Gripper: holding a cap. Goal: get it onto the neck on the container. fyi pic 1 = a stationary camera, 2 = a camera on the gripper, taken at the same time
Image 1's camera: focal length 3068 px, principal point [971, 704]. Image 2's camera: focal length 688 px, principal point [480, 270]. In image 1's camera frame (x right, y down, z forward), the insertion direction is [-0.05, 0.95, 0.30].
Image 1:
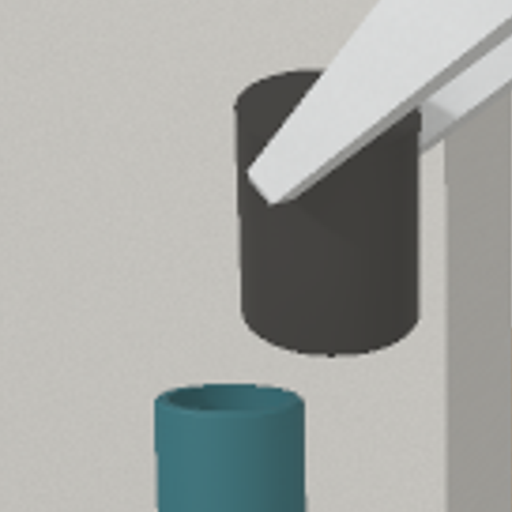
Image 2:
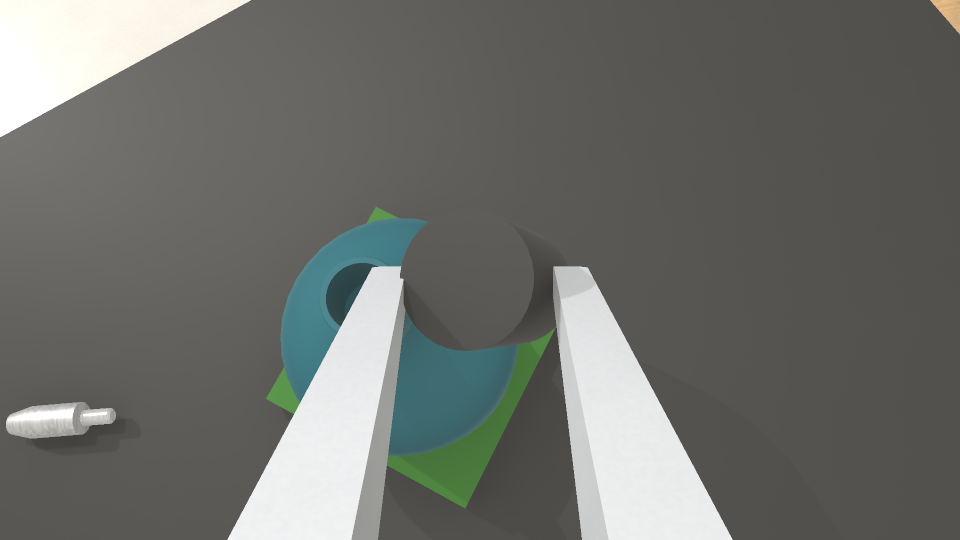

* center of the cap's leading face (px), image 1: [331, 313]
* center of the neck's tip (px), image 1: [229, 398]
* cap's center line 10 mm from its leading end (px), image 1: [330, 242]
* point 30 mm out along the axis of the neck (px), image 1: [221, 137]
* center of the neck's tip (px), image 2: [360, 297]
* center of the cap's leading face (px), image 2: [515, 286]
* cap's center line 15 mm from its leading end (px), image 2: [490, 283]
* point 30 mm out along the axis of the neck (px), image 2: [323, 262]
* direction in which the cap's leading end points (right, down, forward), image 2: [0.33, 0.06, 0.94]
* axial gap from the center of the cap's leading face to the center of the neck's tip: 5 mm
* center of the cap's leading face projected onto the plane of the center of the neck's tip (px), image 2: [514, 291]
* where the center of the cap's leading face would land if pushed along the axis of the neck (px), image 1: [331, 351]
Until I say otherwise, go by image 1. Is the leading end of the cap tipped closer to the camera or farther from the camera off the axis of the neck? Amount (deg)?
20° farther
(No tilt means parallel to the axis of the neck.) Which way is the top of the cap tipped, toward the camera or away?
toward
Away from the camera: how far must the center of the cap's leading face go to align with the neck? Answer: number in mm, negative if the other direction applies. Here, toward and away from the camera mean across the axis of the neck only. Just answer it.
-28
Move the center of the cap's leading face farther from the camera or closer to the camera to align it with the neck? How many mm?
28 mm closer
